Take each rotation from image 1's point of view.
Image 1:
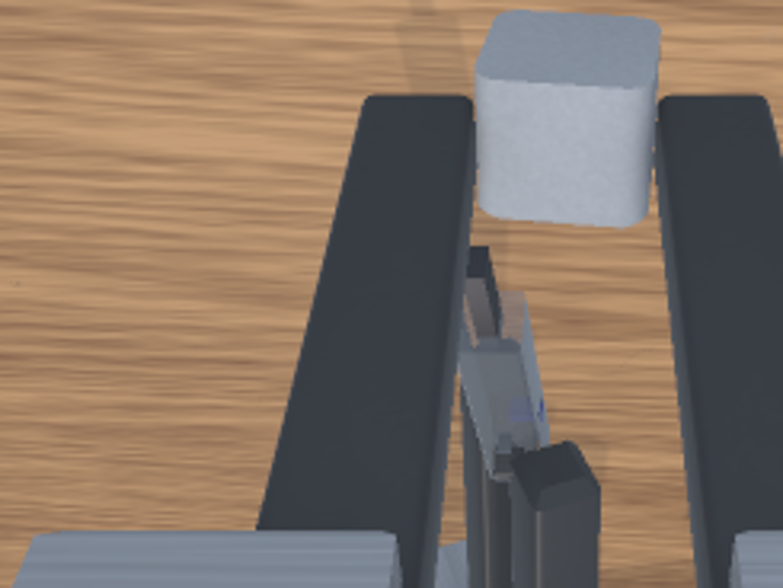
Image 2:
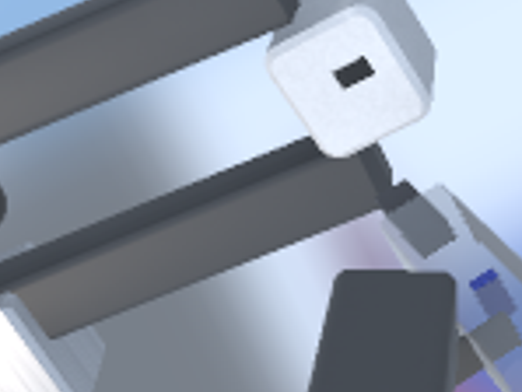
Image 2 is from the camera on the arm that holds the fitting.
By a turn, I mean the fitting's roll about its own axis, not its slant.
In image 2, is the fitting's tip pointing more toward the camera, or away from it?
Away

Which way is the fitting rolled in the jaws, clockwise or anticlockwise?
Clockwise
